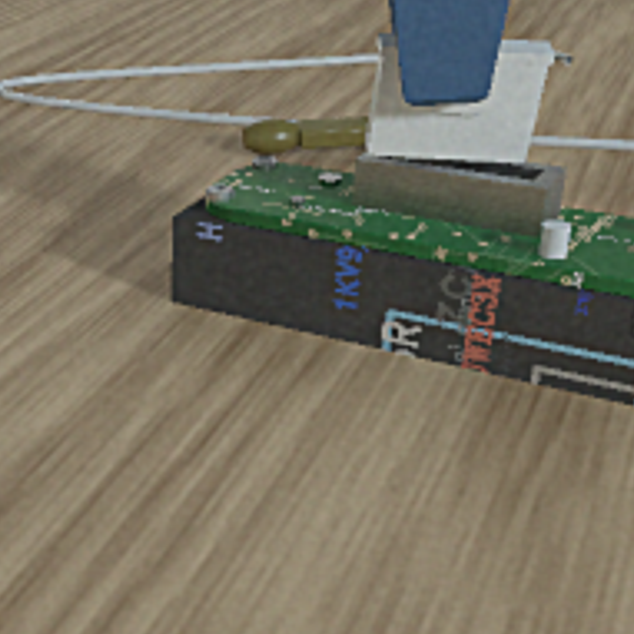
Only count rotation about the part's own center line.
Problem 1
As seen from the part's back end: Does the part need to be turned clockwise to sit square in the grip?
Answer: yes
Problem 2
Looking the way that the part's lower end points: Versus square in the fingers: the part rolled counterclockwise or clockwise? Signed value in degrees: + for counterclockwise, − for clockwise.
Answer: 4
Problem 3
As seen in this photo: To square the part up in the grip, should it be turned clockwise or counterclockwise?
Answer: clockwise
